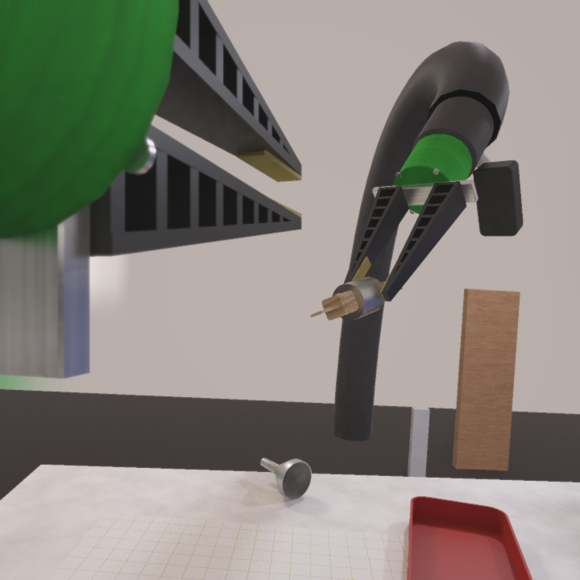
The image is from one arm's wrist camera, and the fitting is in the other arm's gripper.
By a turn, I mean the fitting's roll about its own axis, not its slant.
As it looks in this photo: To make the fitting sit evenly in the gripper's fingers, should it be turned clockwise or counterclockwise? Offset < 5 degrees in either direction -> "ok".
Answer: Clockwise
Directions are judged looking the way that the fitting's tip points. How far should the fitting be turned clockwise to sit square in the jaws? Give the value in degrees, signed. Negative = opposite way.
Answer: -21.7
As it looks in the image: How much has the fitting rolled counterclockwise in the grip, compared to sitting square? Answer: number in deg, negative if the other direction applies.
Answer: +21.7
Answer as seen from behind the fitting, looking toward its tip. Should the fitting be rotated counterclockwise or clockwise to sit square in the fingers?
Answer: Counterclockwise
